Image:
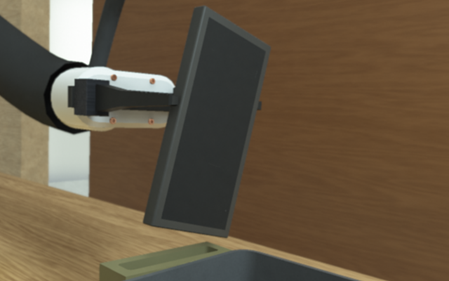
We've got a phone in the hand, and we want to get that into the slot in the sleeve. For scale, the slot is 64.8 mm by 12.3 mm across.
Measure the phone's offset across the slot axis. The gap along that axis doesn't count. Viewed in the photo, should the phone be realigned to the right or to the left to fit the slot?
Left

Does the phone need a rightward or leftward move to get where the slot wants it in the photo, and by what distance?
Leftward, 9 mm

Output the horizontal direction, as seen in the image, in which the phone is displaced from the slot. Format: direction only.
right

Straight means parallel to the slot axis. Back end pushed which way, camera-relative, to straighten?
Toward the camera.

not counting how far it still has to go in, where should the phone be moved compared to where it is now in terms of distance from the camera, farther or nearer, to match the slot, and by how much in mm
nearer, 14 mm

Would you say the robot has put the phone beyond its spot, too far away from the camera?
Yes

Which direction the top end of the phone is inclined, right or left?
It is inclined to the right.

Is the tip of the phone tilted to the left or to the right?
The tip is tilted to the left.
